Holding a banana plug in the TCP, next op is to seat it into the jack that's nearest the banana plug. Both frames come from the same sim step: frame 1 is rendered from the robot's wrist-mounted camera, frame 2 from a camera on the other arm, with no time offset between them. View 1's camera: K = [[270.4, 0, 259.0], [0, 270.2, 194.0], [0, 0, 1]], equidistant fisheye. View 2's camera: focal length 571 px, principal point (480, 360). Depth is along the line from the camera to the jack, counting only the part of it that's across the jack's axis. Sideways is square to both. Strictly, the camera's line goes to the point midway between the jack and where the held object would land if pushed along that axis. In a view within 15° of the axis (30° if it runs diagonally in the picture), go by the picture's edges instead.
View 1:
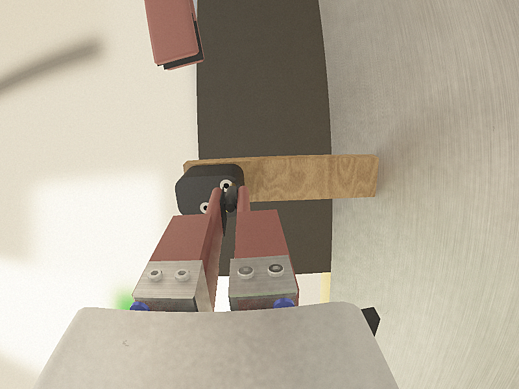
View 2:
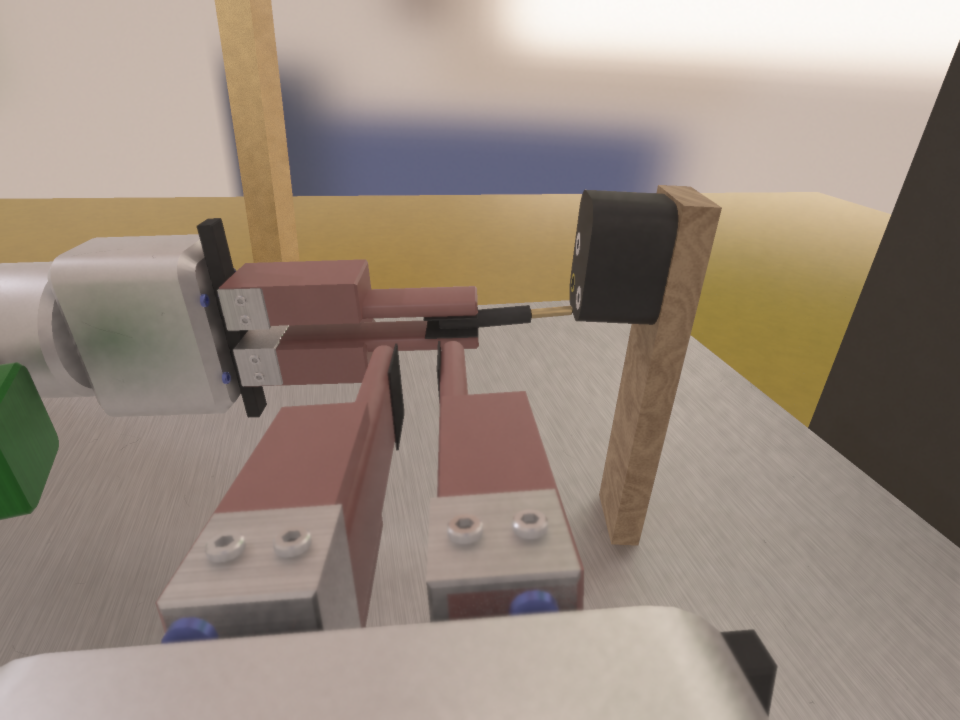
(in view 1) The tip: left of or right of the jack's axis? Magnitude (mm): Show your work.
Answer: Tip at (232, 185), jack at (226, 185)
Gap along the axis ≈ 2.2 mm
Pushed straight in, it lands at (233, 184)
Its miss has a component of 6.0 px right
Scale that way ≈ 1.35 px/mm
Offset = 6.0 / 1.35 = 4.4 mm
So: Right, 4.4 mm
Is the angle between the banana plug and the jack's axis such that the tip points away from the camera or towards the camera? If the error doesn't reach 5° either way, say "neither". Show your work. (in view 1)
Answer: If it were straight, the banana plug would be seen about 21° from end-on
It's seen about 13° from end-on
Its back end leans 21 - 13 = 8° towards the camera, so its tip points away from the camera
So: Away
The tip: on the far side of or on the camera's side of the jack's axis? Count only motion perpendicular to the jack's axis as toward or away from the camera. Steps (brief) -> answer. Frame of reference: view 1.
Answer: View 1: tip at (232, 185), jack at (226, 185)
View 2: tip at (571, 310), jack at (578, 297)
Let g be the gap along the axis, d the offset away from view 1's camera, and s the offset to the right in view 1
s ≈ 4.5 mm
In view 1 it looks -2.0 mm out along the axis: 0.37 g + 0.93 d - 0.03 s = -2.0
In view 2 it looks 2.3 mm out along the axis: 0.98 g + 0.12 d + 0.12 s = 2.3
Solving: g = 2.1 mm, d = -2.9 mm
So: Camera's side
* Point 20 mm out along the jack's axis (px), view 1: (222, 196)
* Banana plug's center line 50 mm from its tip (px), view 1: (230, 204)
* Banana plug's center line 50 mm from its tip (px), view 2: (453, 320)
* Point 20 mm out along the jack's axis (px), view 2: (530, 295)
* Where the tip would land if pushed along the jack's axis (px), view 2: (577, 310)
